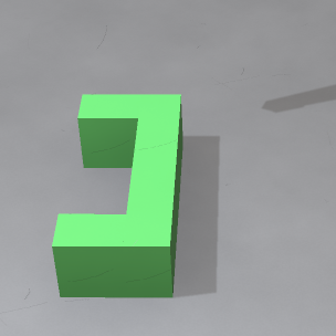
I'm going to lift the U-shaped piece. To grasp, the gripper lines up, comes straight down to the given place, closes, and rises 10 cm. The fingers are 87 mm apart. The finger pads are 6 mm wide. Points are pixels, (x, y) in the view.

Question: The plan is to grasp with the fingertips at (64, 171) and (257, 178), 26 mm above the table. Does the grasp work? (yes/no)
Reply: yes
